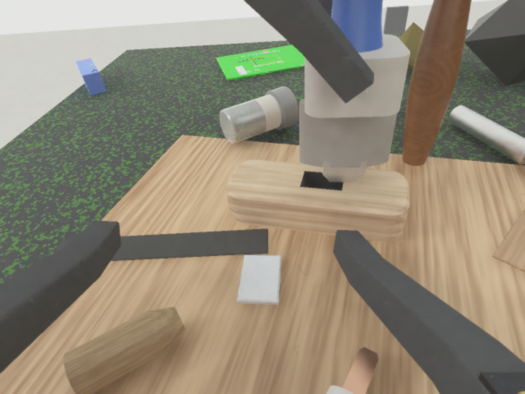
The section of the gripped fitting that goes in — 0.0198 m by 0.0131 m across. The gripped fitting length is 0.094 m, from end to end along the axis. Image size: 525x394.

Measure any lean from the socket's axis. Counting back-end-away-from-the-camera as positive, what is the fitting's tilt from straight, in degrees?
2 degrees
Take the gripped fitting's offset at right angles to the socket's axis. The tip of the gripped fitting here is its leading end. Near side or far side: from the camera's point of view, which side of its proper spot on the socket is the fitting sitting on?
Far side
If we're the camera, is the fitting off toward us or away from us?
away from us
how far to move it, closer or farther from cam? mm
closer, 1.9 mm
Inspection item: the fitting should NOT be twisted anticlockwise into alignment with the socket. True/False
True
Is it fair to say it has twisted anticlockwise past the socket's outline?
Yes
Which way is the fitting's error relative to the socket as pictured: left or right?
Right
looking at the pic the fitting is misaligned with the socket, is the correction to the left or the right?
to the left
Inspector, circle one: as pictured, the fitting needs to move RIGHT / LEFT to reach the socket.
Left
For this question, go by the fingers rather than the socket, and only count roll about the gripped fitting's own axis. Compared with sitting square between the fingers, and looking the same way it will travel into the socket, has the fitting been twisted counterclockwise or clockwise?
counterclockwise
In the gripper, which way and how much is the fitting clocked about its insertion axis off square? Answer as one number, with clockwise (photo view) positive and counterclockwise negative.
-10°
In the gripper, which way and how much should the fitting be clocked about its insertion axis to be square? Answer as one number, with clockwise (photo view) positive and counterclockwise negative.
10°
